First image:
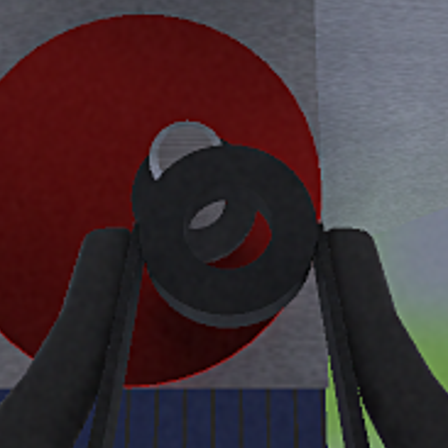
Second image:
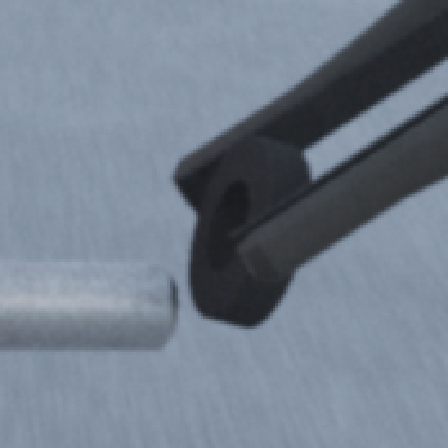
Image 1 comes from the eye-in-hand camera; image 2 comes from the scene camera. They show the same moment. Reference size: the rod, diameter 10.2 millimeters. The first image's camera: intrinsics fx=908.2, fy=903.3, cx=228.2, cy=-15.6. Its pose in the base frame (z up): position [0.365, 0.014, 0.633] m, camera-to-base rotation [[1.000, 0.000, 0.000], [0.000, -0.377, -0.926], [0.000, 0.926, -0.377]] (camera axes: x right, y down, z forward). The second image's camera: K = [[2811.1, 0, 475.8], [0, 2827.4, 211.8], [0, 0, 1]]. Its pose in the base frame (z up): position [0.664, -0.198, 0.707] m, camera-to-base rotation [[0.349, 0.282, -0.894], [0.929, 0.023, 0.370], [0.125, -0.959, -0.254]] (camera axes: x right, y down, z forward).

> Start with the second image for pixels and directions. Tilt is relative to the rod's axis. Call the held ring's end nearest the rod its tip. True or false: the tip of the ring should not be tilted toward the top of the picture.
True

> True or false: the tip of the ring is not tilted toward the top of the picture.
False

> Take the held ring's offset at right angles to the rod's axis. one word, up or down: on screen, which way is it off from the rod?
up

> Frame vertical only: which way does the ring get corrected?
Toward the bottom

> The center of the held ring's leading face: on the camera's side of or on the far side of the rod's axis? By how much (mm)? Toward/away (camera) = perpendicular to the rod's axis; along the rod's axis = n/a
9.0 mm to the camera's side

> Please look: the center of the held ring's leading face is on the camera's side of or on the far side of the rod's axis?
Camera's side

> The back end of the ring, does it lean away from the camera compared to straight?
Yes

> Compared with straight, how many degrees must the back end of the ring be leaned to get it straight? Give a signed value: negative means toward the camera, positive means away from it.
-5.6°
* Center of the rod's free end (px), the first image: (186, 155)
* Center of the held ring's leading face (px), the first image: (228, 240)
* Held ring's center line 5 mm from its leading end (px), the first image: (228, 225)
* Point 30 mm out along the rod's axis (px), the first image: (174, 98)
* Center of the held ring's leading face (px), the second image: (227, 226)
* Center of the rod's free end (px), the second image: (169, 307)
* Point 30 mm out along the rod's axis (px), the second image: (409, 309)
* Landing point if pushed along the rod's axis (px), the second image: (191, 225)
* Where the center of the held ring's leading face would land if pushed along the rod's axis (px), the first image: (228, 244)

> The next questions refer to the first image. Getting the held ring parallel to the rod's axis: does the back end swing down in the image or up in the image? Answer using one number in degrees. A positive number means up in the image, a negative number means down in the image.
-14.4

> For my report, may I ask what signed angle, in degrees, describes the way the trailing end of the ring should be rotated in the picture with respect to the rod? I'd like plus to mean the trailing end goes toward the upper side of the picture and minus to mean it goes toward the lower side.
-14.4°

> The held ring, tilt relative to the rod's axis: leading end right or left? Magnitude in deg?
1.3 degrees right
